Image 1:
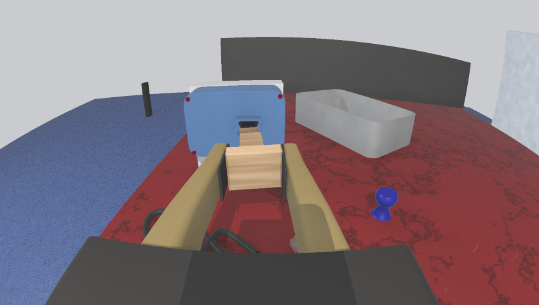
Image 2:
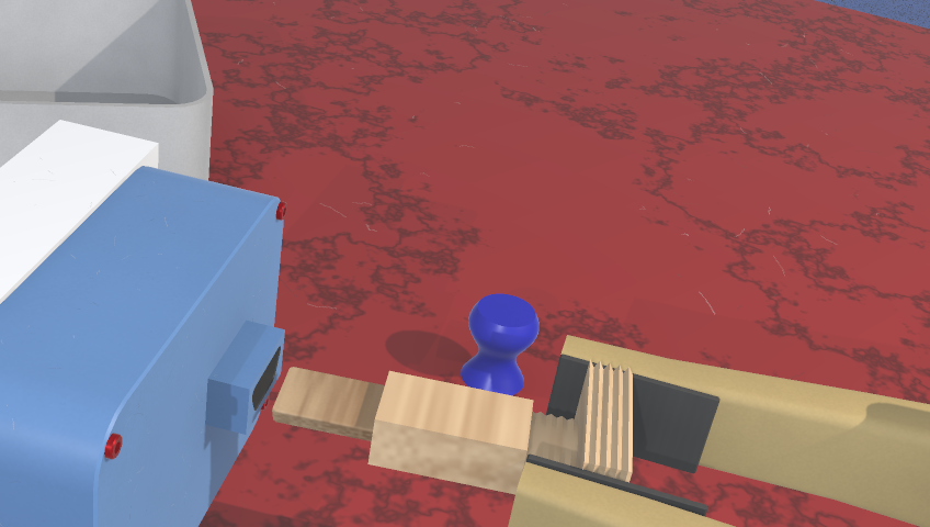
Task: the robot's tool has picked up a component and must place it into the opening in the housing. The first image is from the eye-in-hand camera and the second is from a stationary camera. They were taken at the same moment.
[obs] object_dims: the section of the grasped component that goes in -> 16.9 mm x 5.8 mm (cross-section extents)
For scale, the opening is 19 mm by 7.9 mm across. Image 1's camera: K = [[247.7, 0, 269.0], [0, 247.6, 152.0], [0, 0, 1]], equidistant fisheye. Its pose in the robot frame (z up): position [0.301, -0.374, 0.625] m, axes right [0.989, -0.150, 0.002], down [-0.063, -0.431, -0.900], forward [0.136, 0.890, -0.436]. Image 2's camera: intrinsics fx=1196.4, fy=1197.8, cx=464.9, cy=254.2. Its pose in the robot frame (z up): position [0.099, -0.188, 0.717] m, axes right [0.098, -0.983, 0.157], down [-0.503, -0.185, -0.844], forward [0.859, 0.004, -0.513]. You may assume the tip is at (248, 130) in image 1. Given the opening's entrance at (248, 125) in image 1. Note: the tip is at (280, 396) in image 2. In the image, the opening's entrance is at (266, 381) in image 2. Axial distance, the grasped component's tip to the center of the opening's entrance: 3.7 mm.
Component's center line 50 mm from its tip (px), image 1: (252, 152)
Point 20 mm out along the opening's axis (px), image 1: (248, 132)
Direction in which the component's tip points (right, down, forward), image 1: [-0.13, -0.43, 0.89]
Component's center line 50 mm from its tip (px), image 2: (493, 440)
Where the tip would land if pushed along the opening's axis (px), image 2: (265, 392)
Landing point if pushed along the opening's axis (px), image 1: (249, 128)
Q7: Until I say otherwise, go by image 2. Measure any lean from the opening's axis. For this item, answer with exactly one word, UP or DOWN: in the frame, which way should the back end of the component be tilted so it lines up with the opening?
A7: DOWN
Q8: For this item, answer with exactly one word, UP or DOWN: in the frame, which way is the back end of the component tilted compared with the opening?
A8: UP
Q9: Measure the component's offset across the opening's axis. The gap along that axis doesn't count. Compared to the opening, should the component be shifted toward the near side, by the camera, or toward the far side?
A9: Toward the near side, 2.6 mm.
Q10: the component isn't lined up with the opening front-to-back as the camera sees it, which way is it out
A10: back, away from the camera
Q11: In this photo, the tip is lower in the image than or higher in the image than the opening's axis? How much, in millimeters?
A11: Lower, 2.6 mm
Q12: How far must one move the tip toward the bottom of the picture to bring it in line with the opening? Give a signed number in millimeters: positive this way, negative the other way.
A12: -2.6
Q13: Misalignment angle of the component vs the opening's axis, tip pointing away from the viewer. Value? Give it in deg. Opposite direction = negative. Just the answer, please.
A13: -3
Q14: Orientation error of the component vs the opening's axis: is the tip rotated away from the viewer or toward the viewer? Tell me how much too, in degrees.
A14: Toward, 3 degrees
